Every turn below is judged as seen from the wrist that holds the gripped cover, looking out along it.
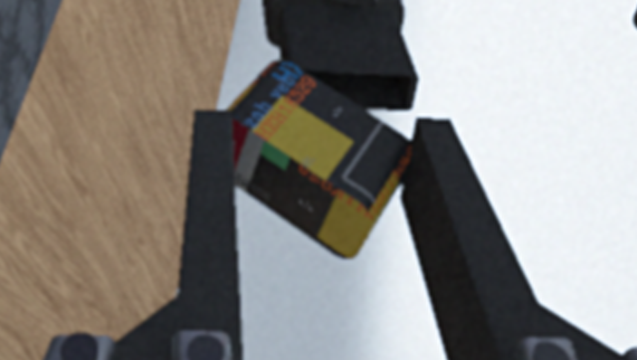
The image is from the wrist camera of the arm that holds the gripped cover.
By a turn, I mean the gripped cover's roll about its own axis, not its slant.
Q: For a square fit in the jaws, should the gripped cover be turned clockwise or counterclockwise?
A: Counterclockwise
